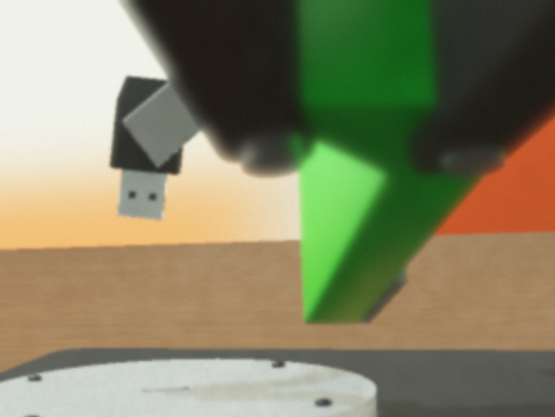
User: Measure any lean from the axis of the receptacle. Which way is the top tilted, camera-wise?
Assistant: Away from the camera.
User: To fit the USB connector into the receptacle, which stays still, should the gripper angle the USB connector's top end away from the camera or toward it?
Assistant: Angle the top end 3 degrees toward the camera.
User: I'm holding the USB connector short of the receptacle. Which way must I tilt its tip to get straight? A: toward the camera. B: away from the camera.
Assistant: B
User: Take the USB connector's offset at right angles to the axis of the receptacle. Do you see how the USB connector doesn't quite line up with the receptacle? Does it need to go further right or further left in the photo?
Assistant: It needs to go further right.
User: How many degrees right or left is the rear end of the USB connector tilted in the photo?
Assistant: 9° right.
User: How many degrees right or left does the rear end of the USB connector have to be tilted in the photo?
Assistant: 9° left.
